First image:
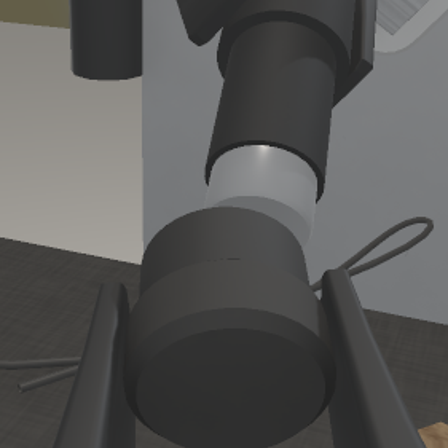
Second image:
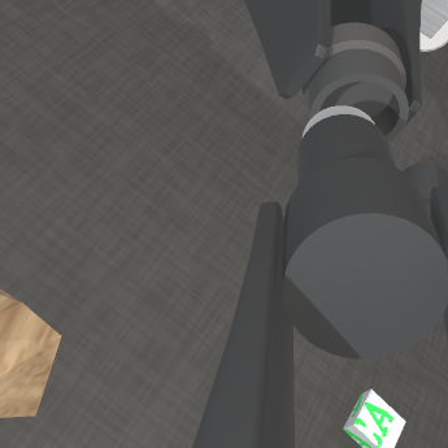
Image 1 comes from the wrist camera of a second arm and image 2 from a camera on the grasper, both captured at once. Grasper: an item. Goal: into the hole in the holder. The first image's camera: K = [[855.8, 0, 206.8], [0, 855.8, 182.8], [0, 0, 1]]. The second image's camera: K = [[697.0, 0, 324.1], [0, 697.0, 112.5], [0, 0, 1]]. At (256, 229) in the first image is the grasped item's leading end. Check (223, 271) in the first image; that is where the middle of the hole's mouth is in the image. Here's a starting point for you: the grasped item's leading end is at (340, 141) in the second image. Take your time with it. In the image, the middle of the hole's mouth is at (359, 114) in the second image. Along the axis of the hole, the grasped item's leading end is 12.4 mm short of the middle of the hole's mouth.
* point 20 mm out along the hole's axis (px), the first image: (218, 193)
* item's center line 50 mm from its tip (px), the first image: (287, 33)
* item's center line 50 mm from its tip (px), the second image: (359, 247)
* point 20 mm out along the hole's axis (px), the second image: (369, 166)
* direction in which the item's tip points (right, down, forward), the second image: [-0.05, -0.33, 0.94]
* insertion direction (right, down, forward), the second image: [-0.07, -0.60, 0.80]
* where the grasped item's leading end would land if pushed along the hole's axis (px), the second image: (336, 110)
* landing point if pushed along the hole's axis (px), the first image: (262, 279)

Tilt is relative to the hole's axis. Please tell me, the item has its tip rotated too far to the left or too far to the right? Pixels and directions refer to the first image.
Too far to the left.

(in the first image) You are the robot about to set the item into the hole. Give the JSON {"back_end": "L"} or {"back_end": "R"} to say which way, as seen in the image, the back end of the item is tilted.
{"back_end": "R"}

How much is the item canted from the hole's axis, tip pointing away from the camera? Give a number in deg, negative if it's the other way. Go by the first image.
13.5

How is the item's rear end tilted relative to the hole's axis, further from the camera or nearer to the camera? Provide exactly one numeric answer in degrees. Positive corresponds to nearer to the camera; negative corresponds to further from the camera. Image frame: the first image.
13.5

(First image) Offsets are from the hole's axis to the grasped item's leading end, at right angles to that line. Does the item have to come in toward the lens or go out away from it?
in

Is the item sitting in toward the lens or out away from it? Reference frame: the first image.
out

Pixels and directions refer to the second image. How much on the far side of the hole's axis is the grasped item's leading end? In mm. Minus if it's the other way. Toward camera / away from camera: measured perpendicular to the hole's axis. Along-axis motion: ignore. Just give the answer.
-2.6

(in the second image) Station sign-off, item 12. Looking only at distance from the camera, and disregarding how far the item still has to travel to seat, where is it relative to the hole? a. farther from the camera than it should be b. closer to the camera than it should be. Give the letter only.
b
